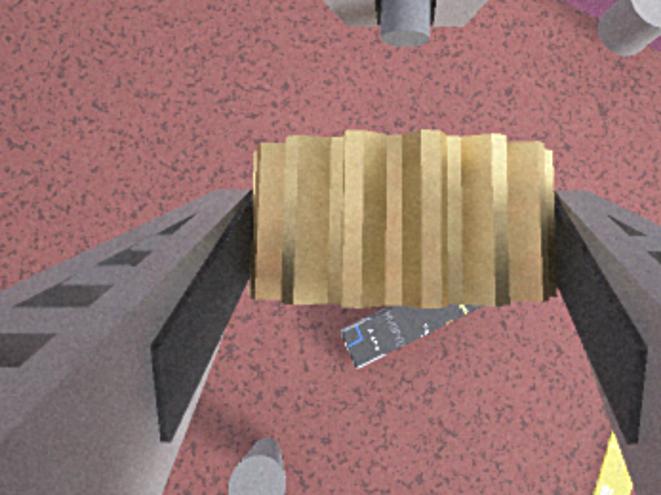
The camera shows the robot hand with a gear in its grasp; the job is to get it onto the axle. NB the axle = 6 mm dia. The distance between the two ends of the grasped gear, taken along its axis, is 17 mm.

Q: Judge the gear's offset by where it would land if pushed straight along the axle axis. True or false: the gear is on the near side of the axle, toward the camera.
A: False
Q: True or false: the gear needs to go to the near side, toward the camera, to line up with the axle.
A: True
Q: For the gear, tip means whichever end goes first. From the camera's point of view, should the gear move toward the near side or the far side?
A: Toward the near side.
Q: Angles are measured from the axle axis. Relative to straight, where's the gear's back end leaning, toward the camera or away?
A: It's leaning away from the camera.
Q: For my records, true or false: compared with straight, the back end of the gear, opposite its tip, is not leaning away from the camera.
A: False
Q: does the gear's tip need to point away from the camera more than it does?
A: yes
